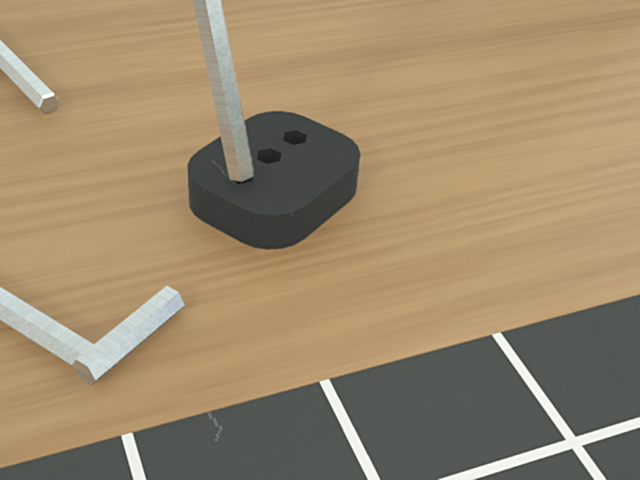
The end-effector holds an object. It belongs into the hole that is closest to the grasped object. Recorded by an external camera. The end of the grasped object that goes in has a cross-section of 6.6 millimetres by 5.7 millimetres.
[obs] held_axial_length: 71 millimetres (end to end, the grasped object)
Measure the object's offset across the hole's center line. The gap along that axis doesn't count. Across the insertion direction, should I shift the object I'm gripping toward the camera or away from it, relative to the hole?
I should shift it away from the camera.
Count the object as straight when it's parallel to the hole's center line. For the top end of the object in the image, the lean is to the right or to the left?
left
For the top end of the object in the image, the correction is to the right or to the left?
right
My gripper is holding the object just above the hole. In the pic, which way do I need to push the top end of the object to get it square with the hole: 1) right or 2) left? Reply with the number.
1
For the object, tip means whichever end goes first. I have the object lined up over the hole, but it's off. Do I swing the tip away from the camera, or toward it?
Away from the camera.
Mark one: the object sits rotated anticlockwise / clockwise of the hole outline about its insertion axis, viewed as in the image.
anticlockwise
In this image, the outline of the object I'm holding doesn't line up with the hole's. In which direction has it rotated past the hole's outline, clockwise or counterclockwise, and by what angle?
Counterclockwise, 10°.
